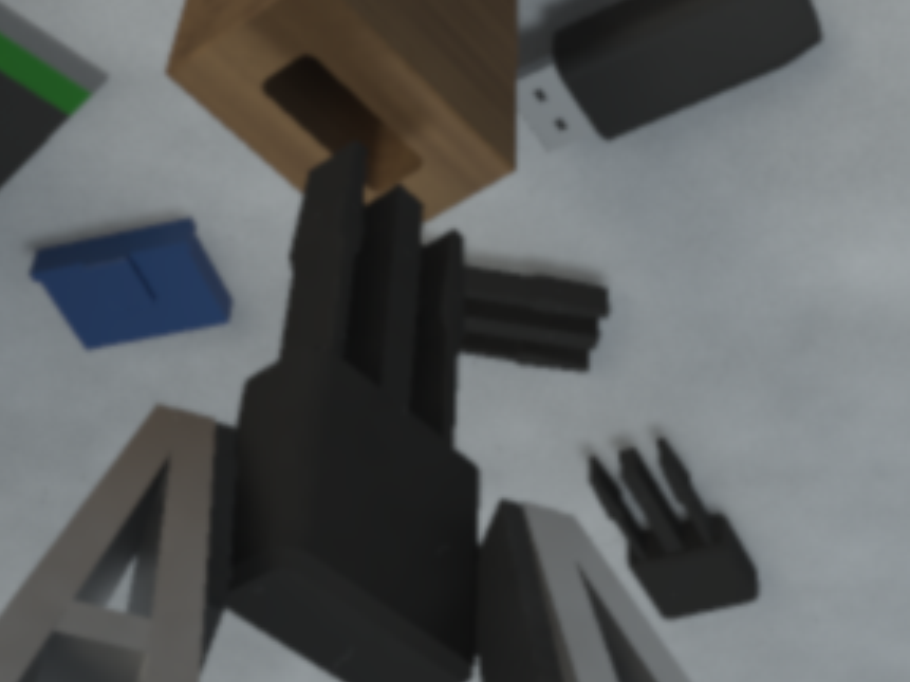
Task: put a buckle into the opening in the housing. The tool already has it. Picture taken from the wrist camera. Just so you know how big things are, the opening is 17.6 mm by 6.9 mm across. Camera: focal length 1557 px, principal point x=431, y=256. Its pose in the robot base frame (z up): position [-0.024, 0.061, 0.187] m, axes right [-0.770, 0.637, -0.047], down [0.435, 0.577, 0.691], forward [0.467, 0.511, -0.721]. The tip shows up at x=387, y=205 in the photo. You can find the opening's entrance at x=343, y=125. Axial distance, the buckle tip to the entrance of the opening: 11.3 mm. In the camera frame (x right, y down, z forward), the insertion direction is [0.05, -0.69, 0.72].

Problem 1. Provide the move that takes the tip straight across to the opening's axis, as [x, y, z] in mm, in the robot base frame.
[3.8, -3.3, 0.0]
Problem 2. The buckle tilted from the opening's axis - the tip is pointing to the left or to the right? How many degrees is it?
0.0 degrees
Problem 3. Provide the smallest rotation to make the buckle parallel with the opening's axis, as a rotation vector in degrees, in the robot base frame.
[0, 0, 0]
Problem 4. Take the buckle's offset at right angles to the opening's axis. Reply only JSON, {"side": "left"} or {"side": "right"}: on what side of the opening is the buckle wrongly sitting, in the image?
{"side": "right"}
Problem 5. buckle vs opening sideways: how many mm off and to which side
5.0 mm, right
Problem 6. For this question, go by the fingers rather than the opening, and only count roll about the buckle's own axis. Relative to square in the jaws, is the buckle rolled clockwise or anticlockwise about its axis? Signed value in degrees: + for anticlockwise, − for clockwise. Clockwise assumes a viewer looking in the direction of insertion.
-28.9
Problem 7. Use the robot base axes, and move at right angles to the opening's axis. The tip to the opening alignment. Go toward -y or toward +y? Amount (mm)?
-y, 3.3 mm
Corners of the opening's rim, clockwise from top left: x=255, y=85, x=308, y=49, x=428, y=164, x=376, y=195
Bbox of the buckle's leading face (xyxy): [306, 139, 465, 267]
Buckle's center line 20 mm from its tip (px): x=371, y=366
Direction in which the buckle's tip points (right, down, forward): [0.05, -0.69, 0.72]
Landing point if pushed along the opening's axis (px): x=395, y=128
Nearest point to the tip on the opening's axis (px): x=332, y=202
